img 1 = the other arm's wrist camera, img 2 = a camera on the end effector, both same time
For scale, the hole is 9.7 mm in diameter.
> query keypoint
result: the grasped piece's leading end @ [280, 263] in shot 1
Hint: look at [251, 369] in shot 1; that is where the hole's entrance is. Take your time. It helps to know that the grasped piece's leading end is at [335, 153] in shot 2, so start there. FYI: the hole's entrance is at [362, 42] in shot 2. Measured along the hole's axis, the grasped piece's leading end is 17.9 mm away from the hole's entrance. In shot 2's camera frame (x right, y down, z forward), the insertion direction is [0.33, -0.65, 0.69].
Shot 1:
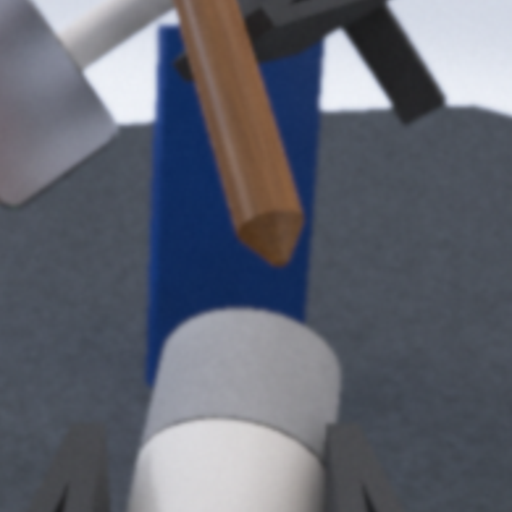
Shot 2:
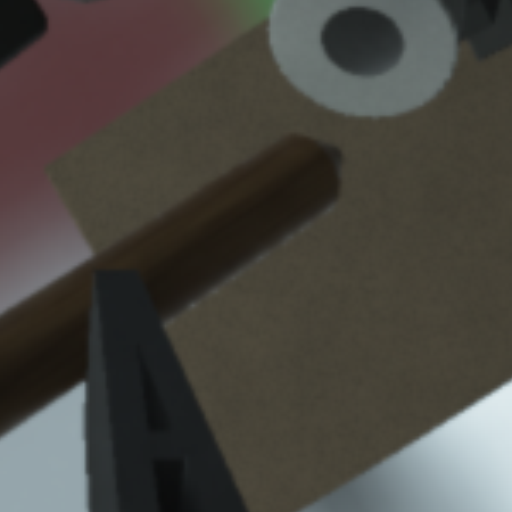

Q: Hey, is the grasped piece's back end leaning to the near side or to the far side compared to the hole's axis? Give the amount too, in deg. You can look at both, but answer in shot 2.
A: Near side, 3 degrees
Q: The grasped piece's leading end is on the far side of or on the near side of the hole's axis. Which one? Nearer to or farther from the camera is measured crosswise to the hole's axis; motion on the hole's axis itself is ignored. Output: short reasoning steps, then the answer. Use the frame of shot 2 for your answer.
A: Shot 2: leading end at [335, 153], hole at [362, 42]
Shot 1: leading end at [280, 263], hole at [251, 369]
Let g be the gap along the axis, d the offset away from shot 2's camera, and s the offset to the right in shot 2
s ≈ 0.1 mm
In shot 2 it looks 12.2 mm out along the axis: 0.59 g + 0.81 d = 12.2
In shot 1 it looks 1.5 mm across the axis (right is positive): 0.69 d + 0.73 s = 1.5
Solving: g = 17.8 mm, d = 2.1 mm
Final answer: Far side
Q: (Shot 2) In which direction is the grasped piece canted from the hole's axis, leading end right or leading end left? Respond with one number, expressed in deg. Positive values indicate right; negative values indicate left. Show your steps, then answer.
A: Leading end at [335, 153]
30 mm back along its center line: [148, 278]
If it were straight, that would be at [282, 356]
The difference has a component of 150.3 px left
At about 10.62 px/mm, that's 150.3 / 10.62 = 14.2 mm
Its back end leans asin(14.2 / 30) = 28° that way, so its leading end points right
Final answer: 28
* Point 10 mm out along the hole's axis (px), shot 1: [261, 311]
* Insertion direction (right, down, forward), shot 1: [-0.14, 0.77, -0.62]
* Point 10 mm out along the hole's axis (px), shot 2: [349, 94]
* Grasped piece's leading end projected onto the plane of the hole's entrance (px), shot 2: [359, 56]
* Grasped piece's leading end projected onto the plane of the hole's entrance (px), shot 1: [265, 363]
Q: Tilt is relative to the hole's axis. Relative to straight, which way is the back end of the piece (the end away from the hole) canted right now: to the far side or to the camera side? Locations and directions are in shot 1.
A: Camera side
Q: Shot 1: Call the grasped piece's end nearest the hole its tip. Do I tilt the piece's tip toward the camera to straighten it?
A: Yes.
